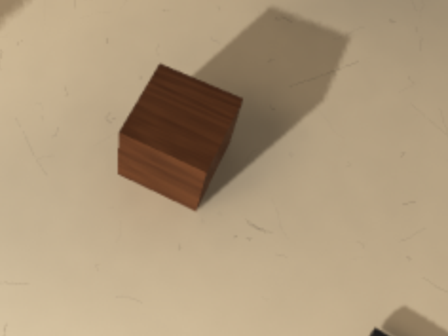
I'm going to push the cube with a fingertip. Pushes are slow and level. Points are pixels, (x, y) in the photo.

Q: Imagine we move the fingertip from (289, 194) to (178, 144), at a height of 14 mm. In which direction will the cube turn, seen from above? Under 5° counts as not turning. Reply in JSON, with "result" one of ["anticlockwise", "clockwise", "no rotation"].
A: {"result": "no rotation"}

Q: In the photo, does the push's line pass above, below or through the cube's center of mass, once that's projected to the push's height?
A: Through it

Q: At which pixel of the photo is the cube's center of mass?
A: (177, 137)

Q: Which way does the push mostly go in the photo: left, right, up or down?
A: left
